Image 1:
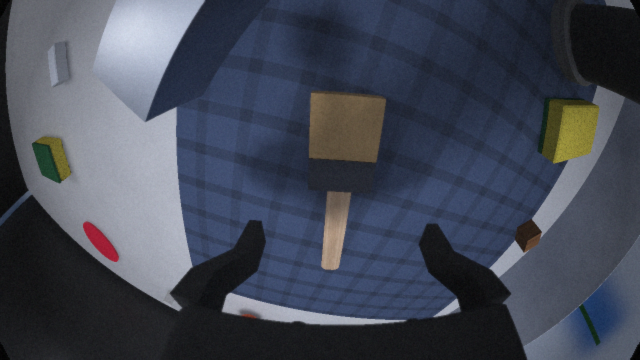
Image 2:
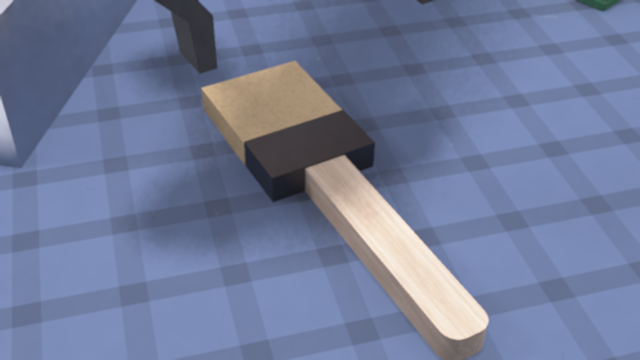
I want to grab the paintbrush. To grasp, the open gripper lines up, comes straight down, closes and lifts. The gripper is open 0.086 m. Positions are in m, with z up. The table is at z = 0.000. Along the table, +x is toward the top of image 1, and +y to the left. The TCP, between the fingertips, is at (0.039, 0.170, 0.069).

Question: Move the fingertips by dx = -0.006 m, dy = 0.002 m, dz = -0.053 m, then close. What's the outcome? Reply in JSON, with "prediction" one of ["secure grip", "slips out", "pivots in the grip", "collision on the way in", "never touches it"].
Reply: {"prediction": "never touches it"}
